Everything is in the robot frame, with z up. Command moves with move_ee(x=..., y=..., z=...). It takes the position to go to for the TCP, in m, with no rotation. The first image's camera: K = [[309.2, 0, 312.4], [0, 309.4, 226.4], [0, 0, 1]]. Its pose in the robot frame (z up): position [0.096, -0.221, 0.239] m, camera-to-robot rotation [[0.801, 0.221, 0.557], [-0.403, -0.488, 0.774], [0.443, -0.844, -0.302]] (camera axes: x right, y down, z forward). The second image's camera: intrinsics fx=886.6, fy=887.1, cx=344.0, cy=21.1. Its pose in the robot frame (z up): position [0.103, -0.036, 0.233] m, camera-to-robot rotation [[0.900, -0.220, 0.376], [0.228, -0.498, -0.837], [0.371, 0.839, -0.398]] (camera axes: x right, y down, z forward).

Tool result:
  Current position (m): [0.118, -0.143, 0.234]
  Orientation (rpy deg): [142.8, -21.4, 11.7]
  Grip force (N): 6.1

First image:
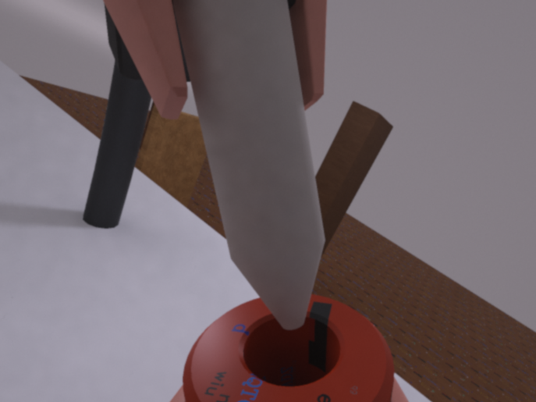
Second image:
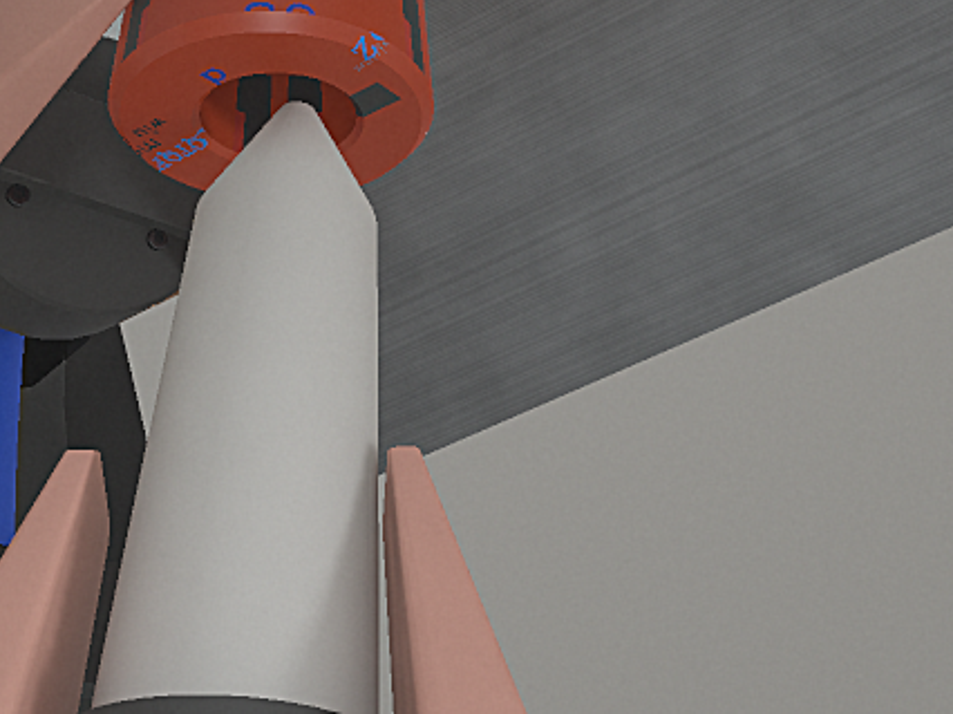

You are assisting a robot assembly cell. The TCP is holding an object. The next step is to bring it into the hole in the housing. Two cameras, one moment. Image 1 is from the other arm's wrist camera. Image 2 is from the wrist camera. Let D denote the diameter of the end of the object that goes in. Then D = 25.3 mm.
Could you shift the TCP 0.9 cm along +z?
move_ee(x=0.118, y=-0.143, z=0.243)
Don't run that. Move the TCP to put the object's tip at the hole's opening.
move_ee(x=0.116, y=-0.148, z=0.232)
